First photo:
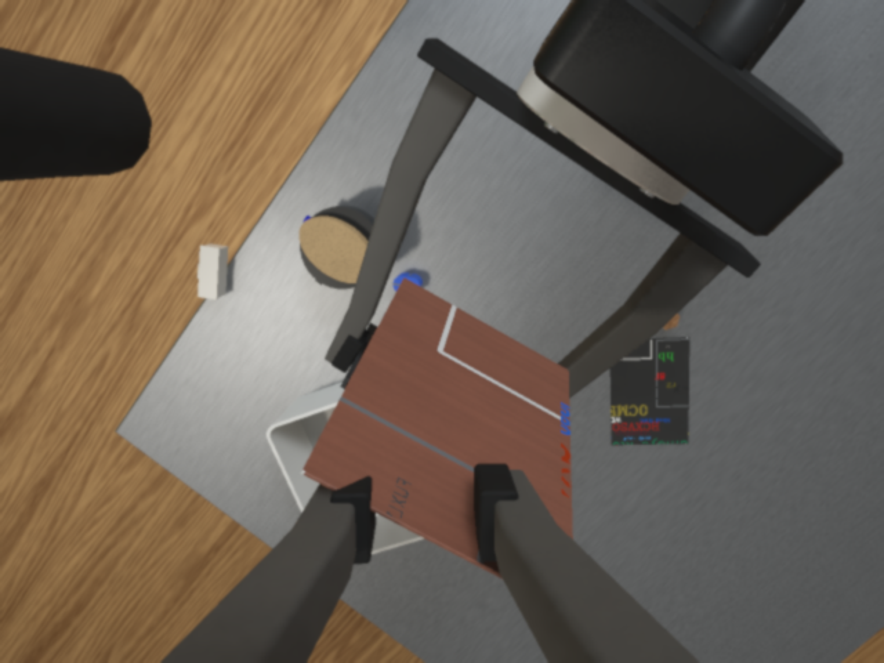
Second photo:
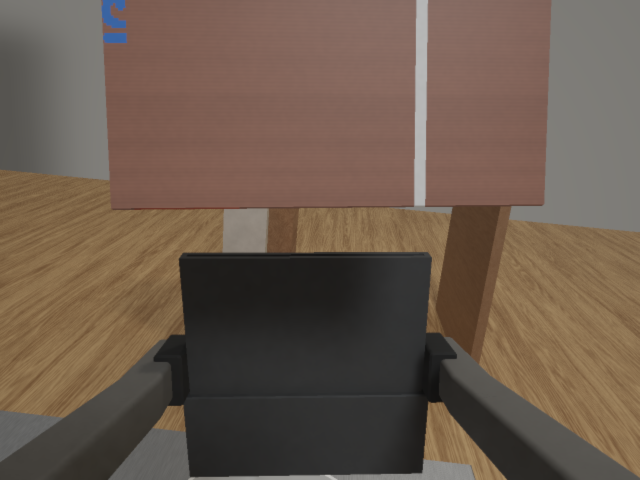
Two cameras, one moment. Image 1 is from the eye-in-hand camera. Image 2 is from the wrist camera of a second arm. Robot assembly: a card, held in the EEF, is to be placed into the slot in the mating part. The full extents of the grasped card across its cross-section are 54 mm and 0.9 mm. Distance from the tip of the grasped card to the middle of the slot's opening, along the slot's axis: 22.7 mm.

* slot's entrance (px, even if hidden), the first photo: [416, 425]
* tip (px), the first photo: [486, 325]
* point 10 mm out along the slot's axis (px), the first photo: [414, 438]
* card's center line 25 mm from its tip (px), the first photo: [477, 369]
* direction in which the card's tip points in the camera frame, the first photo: [0.15, -0.45, 0.88]
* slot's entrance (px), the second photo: [306, 255]
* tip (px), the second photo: [334, 207]
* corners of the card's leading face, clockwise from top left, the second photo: [122, 209], [125, 209], [530, 205], [533, 206]
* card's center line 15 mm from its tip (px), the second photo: [333, 84]
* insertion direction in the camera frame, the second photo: [-0.01, 0.95, 0.30]
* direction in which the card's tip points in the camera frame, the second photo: [0.01, 1.00, 0.09]
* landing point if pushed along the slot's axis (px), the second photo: [331, 367]
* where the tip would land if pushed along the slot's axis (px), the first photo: [485, 305]
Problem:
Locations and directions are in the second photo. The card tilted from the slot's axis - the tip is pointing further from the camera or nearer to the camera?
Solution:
nearer
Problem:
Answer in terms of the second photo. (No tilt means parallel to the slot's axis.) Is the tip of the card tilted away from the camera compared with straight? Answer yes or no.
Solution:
no
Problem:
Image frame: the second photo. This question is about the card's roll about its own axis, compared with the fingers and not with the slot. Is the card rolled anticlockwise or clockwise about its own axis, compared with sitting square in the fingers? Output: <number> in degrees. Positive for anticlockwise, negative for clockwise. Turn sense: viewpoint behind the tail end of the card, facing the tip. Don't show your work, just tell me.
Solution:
-28.4
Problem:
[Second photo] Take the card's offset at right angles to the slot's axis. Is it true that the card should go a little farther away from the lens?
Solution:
Yes
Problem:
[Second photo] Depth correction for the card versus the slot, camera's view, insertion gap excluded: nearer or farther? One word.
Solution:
farther
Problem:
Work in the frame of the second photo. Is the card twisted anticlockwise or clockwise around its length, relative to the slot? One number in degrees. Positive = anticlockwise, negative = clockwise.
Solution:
2.7
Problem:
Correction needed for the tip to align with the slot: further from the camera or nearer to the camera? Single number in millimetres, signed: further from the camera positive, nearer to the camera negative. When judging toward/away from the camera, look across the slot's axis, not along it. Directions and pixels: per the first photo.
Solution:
43.6
